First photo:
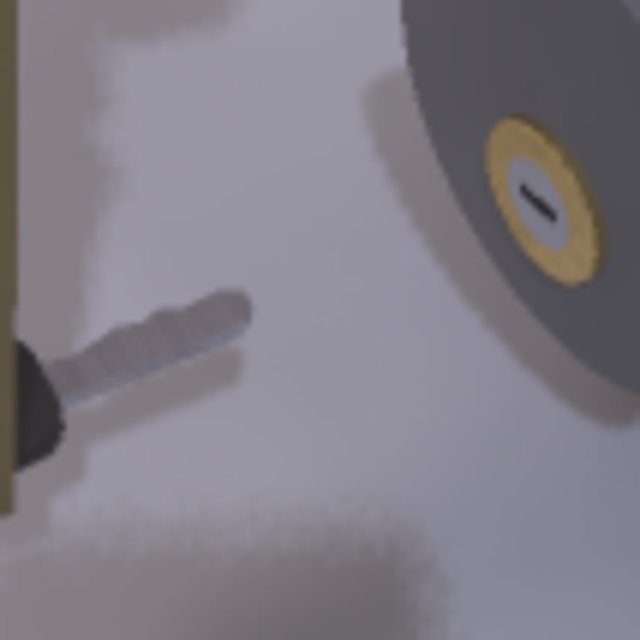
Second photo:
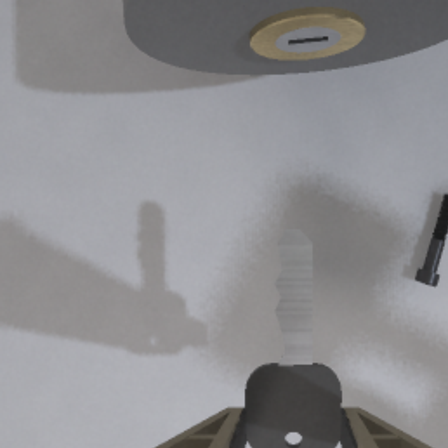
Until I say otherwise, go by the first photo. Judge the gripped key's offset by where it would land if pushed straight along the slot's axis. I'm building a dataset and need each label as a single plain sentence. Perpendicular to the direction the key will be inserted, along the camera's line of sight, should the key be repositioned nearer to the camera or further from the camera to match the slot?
It should be repositioned nearer to the camera.
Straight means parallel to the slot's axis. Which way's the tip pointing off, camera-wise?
Toward the camera.
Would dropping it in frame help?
Yes
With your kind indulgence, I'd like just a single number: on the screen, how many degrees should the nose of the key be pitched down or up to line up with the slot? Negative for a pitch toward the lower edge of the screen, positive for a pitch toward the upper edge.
+4.9°
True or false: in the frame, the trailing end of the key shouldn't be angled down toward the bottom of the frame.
False
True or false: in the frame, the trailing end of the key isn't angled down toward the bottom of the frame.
True
